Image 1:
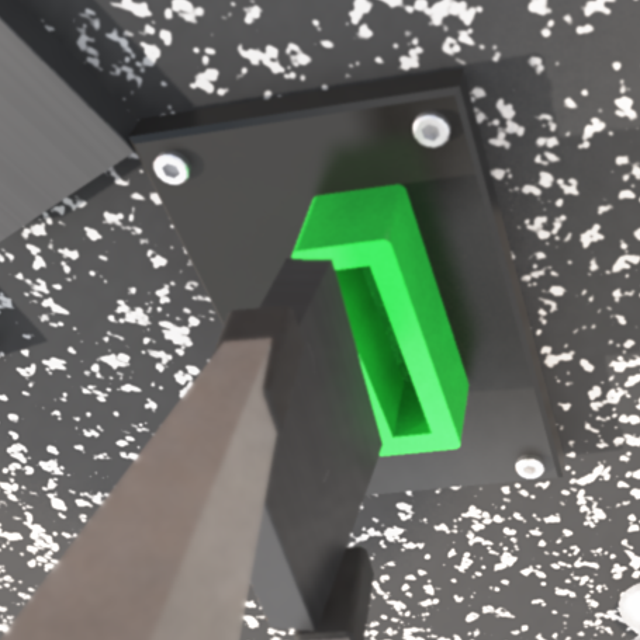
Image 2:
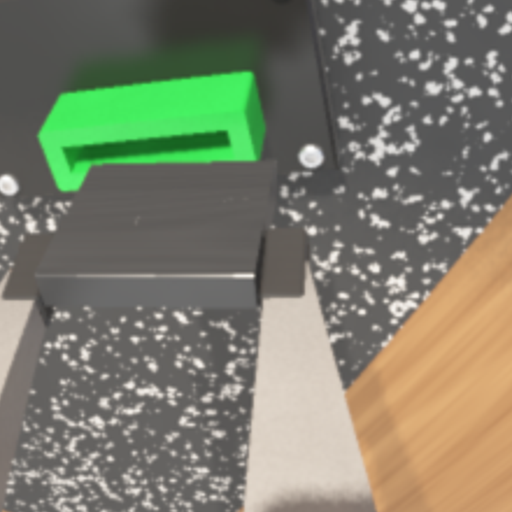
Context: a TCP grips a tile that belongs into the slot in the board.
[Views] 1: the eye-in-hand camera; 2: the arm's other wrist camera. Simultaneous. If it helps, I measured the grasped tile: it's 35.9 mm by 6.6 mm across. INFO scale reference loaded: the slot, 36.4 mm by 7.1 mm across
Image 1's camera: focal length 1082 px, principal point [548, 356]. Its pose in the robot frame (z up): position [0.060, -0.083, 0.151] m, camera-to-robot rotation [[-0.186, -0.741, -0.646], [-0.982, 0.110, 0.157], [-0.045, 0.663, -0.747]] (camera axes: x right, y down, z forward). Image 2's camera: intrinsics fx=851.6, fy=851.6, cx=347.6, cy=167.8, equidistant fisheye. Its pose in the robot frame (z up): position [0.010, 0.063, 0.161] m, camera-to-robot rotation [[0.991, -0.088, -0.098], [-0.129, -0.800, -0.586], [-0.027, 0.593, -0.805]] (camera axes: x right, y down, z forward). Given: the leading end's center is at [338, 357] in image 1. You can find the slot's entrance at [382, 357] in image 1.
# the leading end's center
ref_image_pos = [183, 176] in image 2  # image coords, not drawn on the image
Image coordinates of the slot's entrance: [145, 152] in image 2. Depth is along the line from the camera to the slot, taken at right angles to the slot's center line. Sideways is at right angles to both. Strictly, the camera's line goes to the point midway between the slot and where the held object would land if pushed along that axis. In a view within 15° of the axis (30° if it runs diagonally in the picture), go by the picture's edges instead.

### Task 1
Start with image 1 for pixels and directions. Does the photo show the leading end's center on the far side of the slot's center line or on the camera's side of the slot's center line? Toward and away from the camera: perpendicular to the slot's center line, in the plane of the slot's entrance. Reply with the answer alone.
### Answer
Camera's side
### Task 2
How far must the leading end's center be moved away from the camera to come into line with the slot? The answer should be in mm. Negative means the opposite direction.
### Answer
9
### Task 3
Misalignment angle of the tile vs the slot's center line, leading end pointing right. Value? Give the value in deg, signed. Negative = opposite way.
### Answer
5.4
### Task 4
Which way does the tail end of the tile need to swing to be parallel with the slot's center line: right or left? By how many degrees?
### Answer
5.4 degrees right
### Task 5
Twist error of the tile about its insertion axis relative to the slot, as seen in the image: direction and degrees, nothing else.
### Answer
clockwise 5.3°
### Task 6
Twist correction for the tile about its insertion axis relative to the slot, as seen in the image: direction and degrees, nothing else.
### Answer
counterclockwise 5.3°
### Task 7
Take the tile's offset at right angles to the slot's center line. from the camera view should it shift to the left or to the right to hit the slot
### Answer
to the right
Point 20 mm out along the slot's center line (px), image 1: [360, 447]
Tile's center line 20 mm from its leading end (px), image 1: [295, 455]
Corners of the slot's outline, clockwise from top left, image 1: [325, 271], [370, 265], [432, 433], [392, 437]
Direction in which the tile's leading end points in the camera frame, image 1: [0.14, -0.66, 0.74]
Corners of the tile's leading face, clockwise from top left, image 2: [91, 163], [275, 159], [278, 189], [97, 192]
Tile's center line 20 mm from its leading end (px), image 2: [162, 236]
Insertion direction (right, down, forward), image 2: [0.03, -0.59, 0.80]
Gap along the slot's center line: 12 mm
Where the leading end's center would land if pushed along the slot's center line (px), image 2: [193, 141]
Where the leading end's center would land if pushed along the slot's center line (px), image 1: [352, 307]
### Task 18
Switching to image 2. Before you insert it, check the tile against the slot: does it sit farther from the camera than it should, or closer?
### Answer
Closer
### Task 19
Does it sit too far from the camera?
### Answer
No.
